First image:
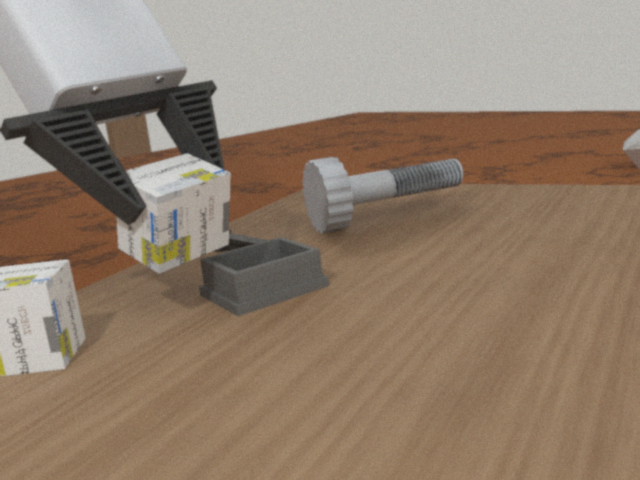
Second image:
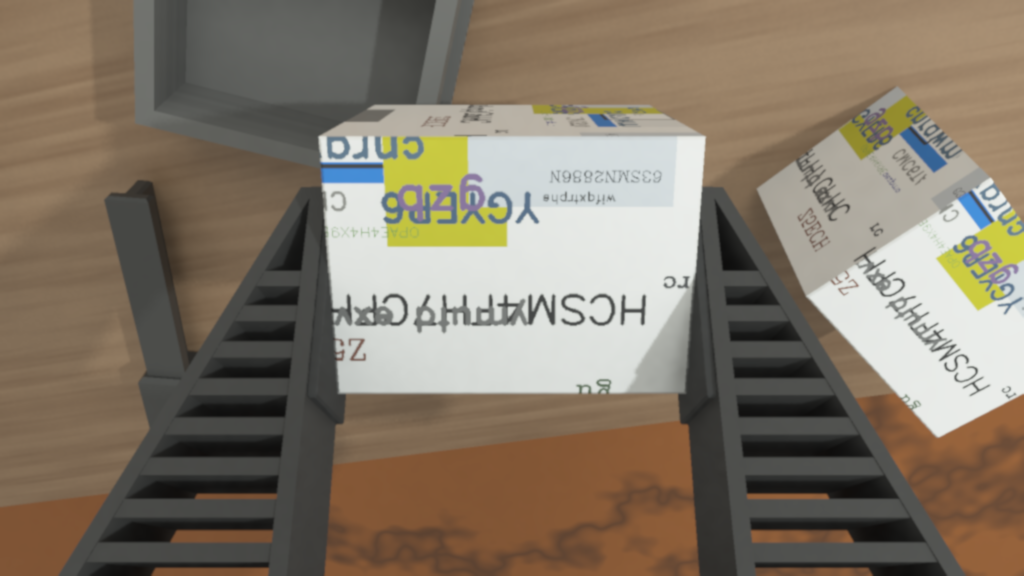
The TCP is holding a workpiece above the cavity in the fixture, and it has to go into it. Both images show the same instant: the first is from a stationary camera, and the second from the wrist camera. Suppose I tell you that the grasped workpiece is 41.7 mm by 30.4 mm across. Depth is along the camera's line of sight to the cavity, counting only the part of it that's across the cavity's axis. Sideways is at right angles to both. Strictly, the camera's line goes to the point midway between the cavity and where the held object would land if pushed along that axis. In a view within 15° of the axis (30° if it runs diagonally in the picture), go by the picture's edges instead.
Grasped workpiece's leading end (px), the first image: (174, 246)
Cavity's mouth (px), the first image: (259, 254)
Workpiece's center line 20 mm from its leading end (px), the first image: (173, 209)
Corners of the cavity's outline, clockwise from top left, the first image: (208, 258), (278, 239), (311, 249), (236, 271)
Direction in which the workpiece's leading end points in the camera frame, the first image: [-0.09, 0.88, 0.47]
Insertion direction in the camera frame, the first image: [0.10, 0.96, 0.27]
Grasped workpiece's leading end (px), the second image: (512, 202)
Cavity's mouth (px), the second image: (288, 54)
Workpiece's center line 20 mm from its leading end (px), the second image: (512, 233)
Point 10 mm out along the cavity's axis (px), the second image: (270, 75)
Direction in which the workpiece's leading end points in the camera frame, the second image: [0.00, -0.31, 0.95]
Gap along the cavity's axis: 12.0 mm
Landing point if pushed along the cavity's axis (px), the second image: (515, 169)
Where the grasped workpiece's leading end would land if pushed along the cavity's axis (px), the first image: (178, 270)
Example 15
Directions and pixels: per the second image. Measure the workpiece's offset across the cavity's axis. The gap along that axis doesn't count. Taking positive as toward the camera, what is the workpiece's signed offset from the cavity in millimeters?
-2.6 mm
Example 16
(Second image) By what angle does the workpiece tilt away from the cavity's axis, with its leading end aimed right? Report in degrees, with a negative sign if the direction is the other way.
4
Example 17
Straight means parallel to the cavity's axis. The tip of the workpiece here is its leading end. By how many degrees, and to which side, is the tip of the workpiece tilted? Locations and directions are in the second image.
4° to the right
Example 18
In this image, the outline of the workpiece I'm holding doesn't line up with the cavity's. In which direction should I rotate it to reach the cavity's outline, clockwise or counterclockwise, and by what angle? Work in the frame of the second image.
Clockwise, 15°.
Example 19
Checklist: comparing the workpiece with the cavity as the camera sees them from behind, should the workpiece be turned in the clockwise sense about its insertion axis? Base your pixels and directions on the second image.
Yes
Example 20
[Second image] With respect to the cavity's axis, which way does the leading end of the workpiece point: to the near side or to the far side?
Far side
